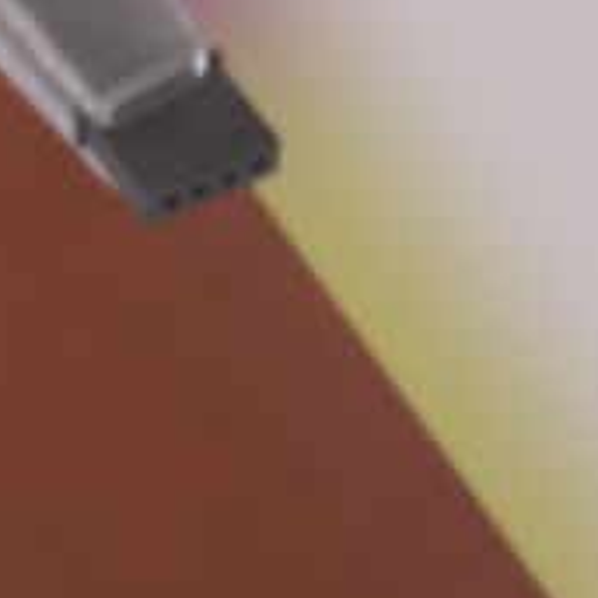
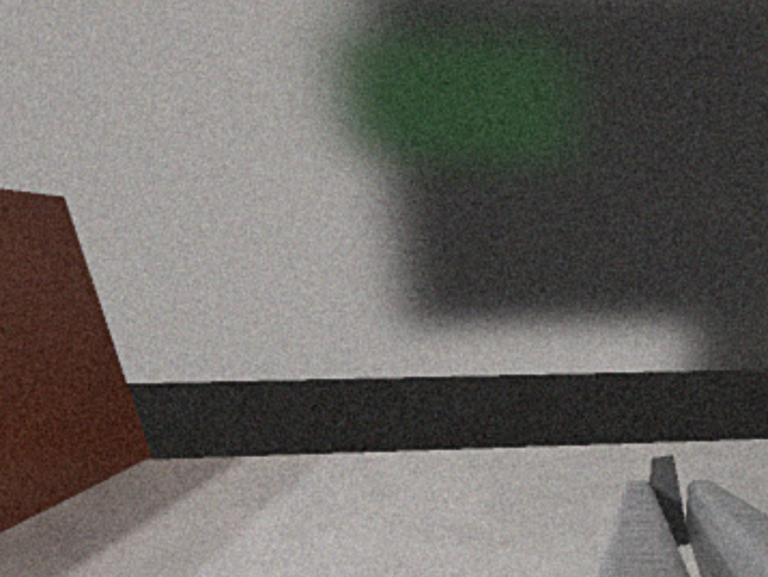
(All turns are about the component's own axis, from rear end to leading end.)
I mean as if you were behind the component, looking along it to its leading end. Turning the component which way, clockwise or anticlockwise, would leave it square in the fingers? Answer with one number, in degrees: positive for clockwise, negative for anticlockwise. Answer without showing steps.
13

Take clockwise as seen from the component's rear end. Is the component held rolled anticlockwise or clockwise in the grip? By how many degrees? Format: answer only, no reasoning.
anticlockwise, 13°

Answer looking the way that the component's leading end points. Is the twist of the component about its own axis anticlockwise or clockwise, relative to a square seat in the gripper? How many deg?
anticlockwise, 13°
